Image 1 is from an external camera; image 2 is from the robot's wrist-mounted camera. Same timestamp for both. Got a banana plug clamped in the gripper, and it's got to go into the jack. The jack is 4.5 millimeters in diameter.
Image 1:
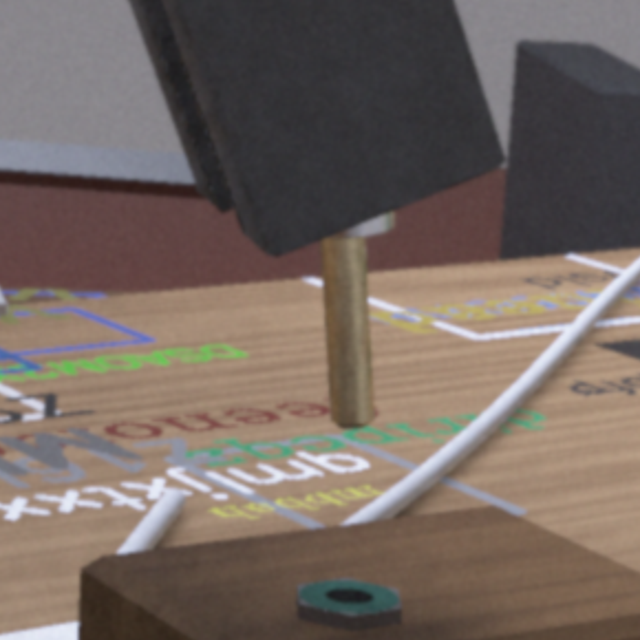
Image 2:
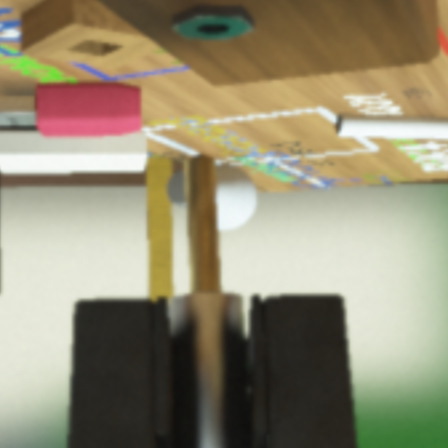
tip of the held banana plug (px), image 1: (353, 425)
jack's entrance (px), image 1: (349, 596)
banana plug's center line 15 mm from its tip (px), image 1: (343, 261)
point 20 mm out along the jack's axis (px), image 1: (363, 385)
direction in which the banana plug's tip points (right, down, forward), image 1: [0.06, 0.97, 0.24]
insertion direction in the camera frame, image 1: [-0.06, 0.97, 0.23]
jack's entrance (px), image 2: (213, 28)
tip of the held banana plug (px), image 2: (199, 157)
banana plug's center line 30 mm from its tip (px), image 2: (210, 396)
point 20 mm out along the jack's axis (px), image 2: (216, 183)
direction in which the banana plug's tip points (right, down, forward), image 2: [-0.04, -0.98, 0.19]
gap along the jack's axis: 16.9 mm
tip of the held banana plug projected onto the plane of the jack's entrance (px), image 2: (197, 25)
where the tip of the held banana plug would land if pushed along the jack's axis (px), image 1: (341, 604)
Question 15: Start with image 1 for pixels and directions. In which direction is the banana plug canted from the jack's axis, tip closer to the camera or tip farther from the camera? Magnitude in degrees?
farther, 0.5°
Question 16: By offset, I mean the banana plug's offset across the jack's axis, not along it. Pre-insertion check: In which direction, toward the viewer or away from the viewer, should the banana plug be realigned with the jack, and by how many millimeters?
Away from the viewer, 2.3 mm
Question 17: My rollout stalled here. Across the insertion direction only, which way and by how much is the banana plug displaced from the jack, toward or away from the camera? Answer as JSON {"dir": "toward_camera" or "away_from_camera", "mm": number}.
{"dir": "toward_camera", "mm": 2.3}
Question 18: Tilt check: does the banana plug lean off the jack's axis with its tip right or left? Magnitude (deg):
right, 6.8°
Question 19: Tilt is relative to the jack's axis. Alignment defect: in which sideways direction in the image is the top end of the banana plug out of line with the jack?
Left
